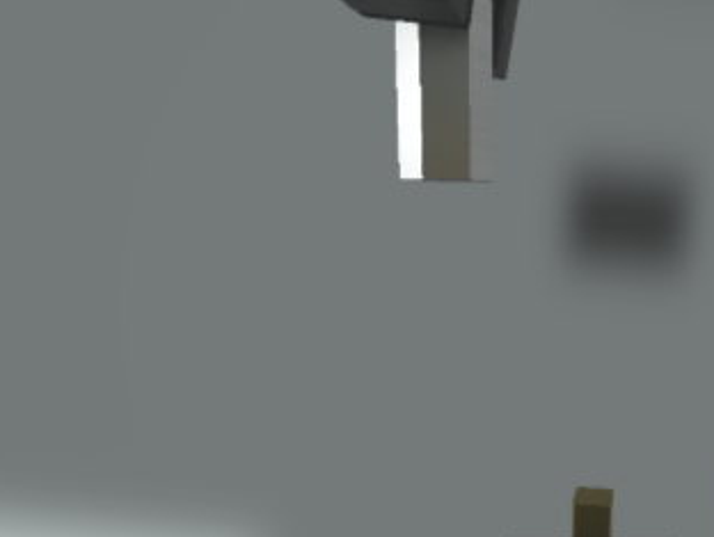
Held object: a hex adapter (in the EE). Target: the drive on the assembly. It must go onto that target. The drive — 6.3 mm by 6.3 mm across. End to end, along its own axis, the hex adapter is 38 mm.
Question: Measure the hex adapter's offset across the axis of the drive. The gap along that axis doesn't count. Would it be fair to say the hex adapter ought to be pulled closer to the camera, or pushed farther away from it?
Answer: pulled
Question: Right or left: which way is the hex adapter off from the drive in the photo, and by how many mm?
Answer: Left, 23.5 mm
